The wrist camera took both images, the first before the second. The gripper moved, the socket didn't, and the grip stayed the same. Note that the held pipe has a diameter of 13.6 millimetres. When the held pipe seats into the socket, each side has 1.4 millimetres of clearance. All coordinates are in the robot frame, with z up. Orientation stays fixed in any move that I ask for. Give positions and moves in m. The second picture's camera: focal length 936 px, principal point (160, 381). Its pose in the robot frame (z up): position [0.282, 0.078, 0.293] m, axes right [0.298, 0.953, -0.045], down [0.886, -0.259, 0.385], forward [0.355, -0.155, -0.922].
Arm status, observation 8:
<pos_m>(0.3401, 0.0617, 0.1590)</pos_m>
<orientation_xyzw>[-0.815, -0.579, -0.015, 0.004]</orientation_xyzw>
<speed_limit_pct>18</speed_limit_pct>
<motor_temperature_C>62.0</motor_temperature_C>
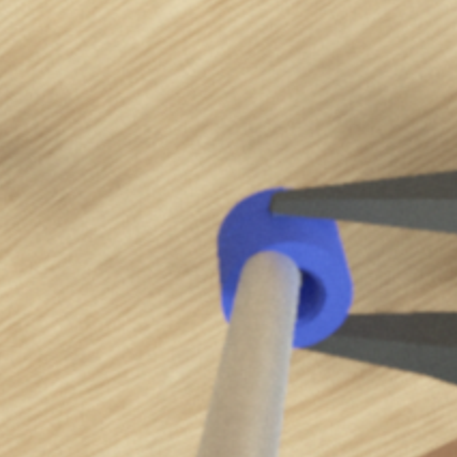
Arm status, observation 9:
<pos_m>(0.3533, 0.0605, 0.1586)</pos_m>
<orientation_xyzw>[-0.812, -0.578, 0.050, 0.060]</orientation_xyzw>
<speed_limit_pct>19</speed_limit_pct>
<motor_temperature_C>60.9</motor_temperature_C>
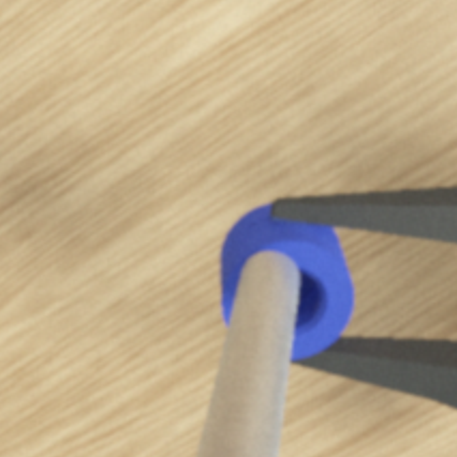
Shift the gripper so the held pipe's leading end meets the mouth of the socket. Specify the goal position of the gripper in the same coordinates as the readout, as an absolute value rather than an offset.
(0.3612, 0.0628, 0.1558)
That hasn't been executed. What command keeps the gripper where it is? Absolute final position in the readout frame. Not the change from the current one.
(0.3533, 0.0605, 0.1586)
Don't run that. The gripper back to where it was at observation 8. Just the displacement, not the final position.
(-0.0132, 0.0012, 0.0004)
